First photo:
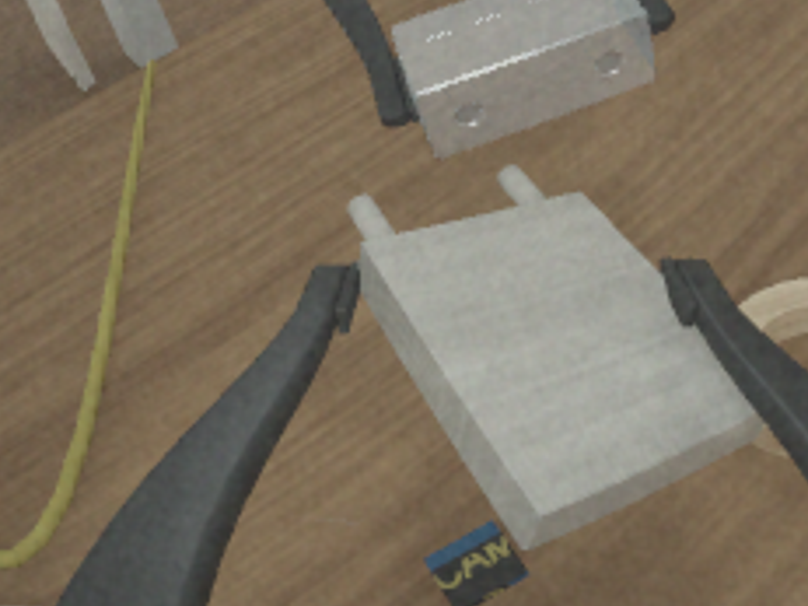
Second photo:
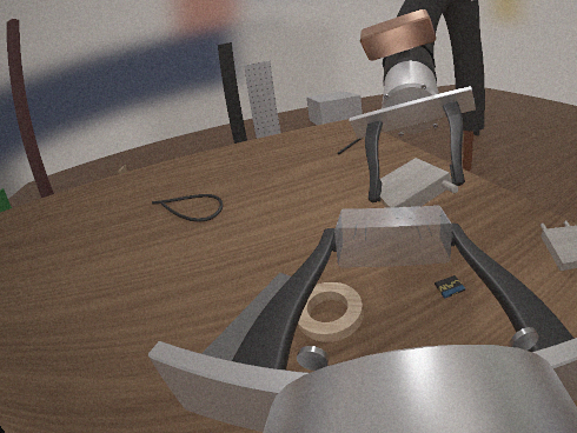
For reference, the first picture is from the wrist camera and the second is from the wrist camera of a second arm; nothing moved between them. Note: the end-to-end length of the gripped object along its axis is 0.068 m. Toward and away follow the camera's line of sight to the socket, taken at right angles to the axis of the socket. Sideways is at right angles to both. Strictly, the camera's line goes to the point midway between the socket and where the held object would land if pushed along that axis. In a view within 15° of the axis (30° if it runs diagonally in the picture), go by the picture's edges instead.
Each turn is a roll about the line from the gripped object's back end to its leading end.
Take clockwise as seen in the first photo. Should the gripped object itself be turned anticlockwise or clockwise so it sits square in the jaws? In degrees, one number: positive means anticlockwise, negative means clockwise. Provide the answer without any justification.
10.2
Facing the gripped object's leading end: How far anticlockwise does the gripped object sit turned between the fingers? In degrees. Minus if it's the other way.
10.2
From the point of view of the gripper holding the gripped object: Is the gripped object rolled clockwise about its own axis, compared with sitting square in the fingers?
yes
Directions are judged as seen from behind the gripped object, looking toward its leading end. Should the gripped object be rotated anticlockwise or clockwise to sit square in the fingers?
anticlockwise
